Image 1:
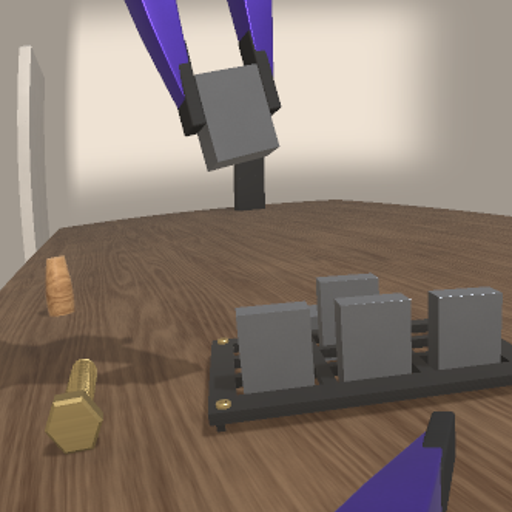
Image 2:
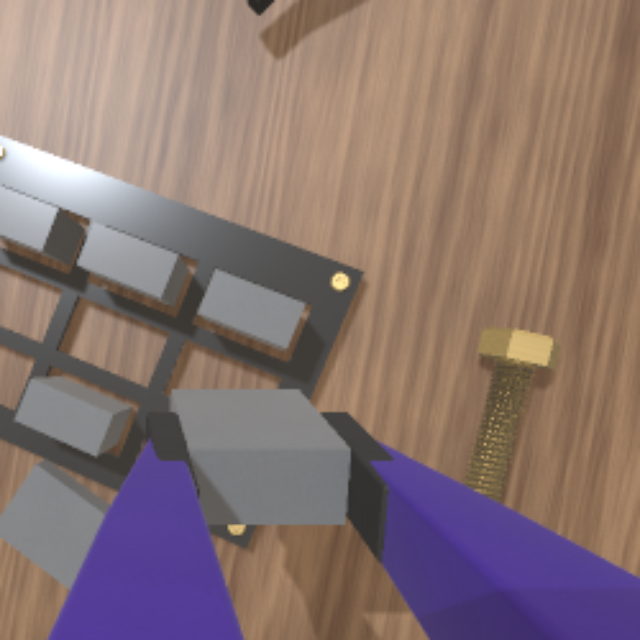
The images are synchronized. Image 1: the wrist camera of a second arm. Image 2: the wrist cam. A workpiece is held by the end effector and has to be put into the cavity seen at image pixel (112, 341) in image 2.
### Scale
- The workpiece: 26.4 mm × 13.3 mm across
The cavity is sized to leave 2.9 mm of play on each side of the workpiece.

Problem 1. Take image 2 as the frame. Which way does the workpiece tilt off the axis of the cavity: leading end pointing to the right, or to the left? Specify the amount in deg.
left, 10°
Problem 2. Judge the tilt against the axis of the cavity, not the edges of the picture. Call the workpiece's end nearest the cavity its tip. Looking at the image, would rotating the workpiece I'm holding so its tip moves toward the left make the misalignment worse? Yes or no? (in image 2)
Yes
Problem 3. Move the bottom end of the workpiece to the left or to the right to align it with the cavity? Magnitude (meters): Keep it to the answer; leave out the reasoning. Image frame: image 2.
left, 0.040 m
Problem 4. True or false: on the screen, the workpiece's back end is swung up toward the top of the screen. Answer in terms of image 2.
False
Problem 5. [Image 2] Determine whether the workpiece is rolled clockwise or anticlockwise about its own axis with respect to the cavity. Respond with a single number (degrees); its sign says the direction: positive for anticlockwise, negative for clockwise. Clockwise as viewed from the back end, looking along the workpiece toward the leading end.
21
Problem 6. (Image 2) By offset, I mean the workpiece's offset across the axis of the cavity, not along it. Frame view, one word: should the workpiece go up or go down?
up
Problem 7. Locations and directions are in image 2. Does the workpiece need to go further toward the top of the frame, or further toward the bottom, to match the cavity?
Further toward the top
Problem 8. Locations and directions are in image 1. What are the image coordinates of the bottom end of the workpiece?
[243, 159]
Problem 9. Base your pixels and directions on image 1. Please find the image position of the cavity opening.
[360, 351]
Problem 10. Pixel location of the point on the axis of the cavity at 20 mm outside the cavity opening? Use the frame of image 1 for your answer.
[358, 305]
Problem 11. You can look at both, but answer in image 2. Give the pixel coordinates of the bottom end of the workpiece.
[233, 419]
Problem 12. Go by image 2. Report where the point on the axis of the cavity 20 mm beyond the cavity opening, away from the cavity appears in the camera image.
[99, 339]
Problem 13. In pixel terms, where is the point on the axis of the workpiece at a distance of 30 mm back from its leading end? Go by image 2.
[261, 474]
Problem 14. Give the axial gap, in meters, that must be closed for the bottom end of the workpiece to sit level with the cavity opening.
0.081 m
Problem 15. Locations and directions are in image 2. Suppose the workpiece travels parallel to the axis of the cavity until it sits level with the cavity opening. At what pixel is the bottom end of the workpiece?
[240, 401]
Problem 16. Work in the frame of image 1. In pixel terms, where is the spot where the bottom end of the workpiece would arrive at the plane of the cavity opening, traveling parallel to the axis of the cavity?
[255, 362]
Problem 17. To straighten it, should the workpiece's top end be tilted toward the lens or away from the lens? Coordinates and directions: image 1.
Toward the lens, 7 degrees.
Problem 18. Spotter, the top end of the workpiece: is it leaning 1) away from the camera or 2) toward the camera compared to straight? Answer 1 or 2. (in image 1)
1
